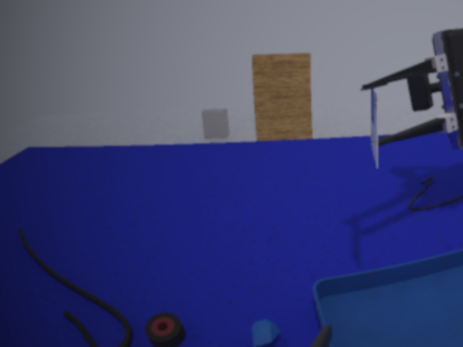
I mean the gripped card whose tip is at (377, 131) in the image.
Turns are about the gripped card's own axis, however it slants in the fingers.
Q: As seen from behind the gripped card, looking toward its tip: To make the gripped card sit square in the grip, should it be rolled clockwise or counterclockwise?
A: clockwise
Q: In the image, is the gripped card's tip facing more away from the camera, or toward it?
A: toward
